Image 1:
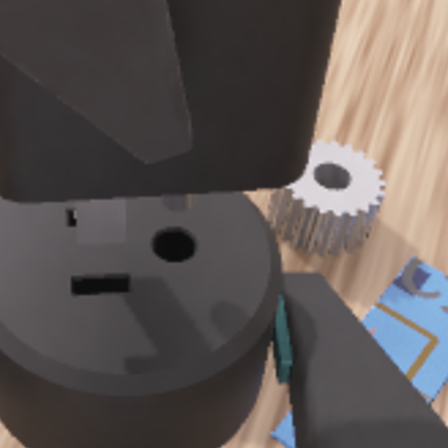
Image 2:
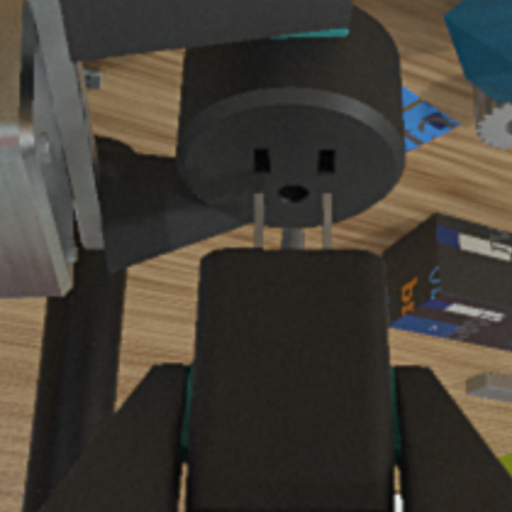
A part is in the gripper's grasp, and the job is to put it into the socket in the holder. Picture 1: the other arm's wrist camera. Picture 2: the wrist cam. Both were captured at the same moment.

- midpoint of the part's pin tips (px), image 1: [135, 203]
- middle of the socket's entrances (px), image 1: [133, 246]
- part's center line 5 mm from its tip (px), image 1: [135, 178]
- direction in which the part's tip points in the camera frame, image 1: [-0.01, 0.67, 0.74]
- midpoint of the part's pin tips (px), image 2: [293, 216]
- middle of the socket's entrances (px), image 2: [293, 177]
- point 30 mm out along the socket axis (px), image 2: [292, 312]
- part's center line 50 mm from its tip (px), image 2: [290, 466]
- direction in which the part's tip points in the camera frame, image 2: [0.01, -0.90, 0.44]
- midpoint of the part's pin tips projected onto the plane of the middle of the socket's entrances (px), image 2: [293, 177]
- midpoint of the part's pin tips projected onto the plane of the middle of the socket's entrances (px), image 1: [133, 246]
